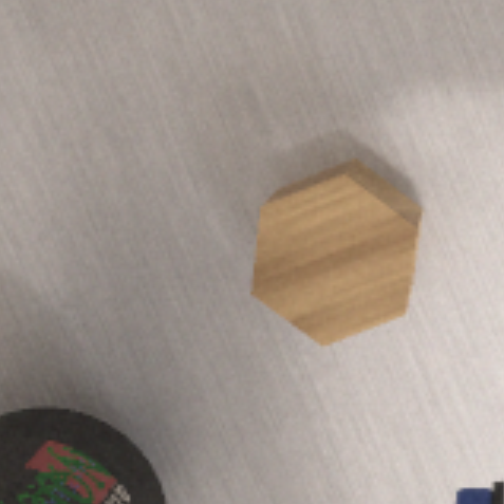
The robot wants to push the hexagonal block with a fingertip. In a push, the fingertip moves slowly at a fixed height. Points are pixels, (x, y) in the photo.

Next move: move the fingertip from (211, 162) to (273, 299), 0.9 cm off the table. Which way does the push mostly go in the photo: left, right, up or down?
down

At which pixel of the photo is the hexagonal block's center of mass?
(339, 250)

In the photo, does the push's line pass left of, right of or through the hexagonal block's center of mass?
Left of it

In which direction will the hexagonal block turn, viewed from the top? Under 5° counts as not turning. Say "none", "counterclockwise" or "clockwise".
counterclockwise
